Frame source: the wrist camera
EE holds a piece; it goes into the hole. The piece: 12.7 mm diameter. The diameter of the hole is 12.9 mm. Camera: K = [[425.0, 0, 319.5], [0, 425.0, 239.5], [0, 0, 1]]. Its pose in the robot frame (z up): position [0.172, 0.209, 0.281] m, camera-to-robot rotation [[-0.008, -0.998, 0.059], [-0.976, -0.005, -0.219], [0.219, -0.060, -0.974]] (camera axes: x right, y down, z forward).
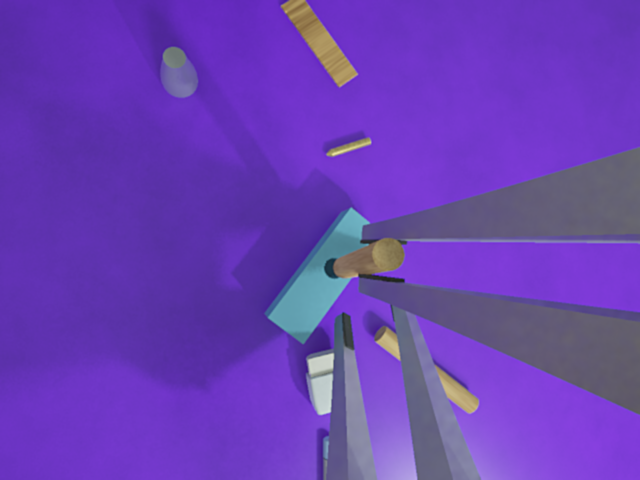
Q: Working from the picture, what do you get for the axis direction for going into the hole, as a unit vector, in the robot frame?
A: [0.00, 0.00, -1.00]

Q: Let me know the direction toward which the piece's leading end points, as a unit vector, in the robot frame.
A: [-0.06, -0.08, -0.99]

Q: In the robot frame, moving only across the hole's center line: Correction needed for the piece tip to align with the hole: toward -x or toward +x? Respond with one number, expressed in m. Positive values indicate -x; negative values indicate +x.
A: 0.0005

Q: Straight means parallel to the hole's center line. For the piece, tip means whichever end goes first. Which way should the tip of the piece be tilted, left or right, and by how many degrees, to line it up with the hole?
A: Left, 4.5 degrees

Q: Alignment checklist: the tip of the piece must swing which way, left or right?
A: left

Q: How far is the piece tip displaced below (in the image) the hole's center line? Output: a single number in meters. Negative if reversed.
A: -0.0005

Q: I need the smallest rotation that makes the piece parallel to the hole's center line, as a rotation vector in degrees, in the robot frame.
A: [5, -4, 0]

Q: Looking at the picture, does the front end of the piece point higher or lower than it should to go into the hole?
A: lower

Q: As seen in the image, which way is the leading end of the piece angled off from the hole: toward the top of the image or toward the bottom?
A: bottom

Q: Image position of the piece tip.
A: (344, 267)

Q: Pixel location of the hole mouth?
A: (334, 268)

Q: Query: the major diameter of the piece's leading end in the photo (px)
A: 22

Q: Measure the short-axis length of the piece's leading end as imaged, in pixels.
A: 21

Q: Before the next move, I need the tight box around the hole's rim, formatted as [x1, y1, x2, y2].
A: [324, 257, 344, 278]

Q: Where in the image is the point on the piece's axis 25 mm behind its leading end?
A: (353, 264)

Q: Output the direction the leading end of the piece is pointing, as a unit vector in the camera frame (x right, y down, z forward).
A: [-0.14, 0.12, 0.98]

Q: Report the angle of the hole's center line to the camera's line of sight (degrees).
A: 14.5

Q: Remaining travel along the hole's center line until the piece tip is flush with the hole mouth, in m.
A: Unclear from nearly end-on: roughly 0.0140 to 0.0420 m. A side view would help.

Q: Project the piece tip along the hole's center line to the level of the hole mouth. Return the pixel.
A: (335, 267)

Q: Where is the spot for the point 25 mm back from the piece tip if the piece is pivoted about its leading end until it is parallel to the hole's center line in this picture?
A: (357, 267)

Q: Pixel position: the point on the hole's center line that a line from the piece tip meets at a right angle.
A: (343, 268)

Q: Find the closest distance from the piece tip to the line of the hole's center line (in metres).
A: 0.0008
